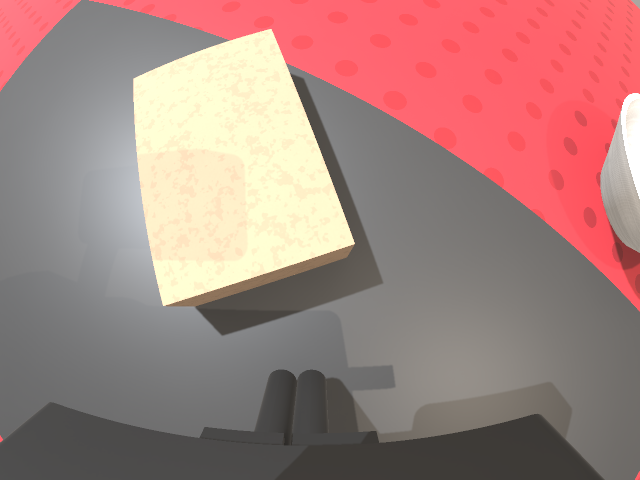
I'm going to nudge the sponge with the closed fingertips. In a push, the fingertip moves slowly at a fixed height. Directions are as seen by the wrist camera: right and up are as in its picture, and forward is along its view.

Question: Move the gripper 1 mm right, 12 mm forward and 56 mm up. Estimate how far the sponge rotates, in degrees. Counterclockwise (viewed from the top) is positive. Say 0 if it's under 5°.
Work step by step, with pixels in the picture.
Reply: The push goes from (297, 387) to (301, 222).
In the picture, it goes mostly up.
The center of mass is at (228, 157).
The push's line passes right of the center of mass.
Pushing up, right of the center of mass, turns it counterclockwise.
Answer: 12

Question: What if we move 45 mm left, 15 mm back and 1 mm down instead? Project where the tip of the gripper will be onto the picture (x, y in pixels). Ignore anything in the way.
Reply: (157, 397)
